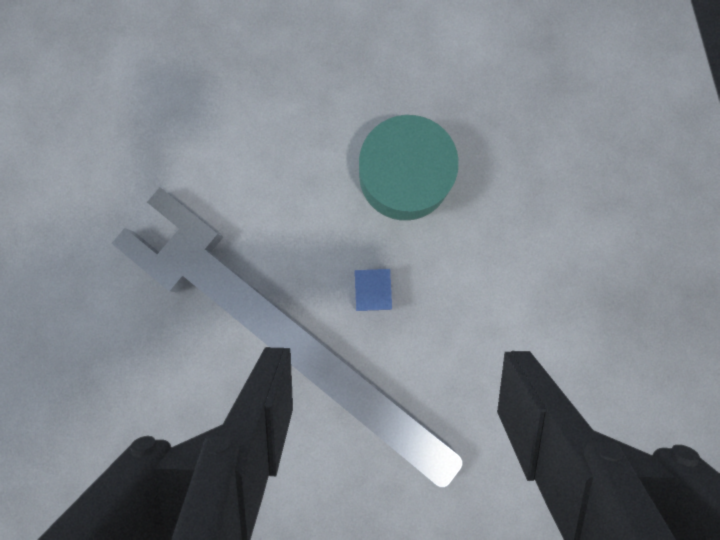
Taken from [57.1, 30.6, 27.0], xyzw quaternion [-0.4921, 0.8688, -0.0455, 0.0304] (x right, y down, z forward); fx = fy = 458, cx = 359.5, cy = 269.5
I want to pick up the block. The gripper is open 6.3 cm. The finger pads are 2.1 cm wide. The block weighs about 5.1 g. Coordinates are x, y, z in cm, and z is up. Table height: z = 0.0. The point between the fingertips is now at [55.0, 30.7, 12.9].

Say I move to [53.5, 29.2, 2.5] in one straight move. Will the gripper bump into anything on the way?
No

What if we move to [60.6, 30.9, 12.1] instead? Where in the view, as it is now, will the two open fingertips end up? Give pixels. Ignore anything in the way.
[206, 229] and [396, 232]

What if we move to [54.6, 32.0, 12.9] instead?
[261, 412] and [470, 416]

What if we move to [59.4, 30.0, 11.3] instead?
[254, 250] and [435, 252]

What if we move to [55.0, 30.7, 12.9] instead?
[292, 380] and [500, 383]
